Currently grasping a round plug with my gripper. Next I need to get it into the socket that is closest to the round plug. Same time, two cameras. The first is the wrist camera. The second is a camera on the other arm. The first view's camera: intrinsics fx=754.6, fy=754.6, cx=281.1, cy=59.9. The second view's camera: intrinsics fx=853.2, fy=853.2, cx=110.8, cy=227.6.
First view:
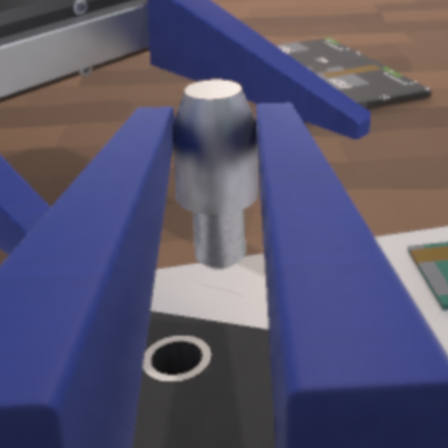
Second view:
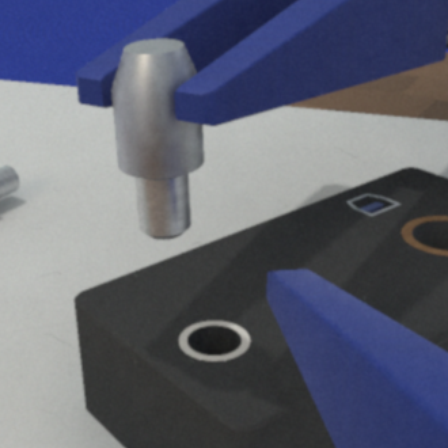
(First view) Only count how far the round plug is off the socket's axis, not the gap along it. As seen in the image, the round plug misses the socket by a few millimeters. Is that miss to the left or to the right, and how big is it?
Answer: To the right, 10 mm
